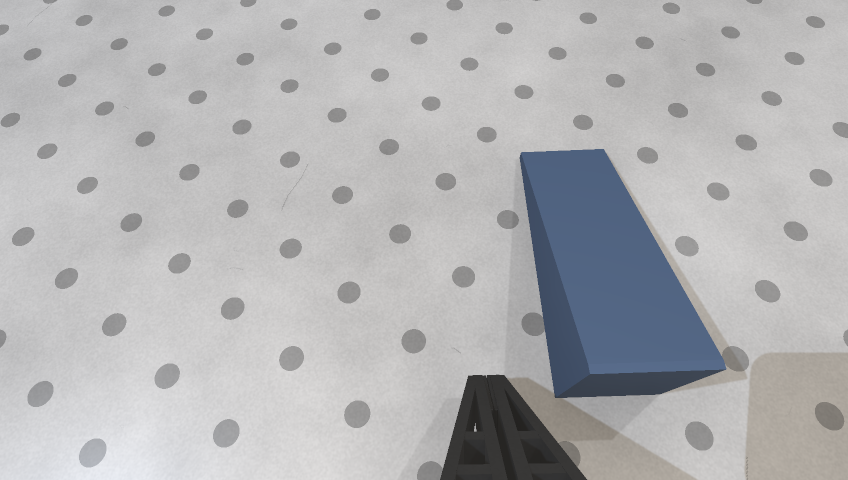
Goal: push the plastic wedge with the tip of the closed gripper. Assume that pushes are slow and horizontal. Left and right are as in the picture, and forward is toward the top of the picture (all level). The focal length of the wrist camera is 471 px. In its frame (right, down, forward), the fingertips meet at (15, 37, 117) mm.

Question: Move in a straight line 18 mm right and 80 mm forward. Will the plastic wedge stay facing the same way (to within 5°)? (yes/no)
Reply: yes
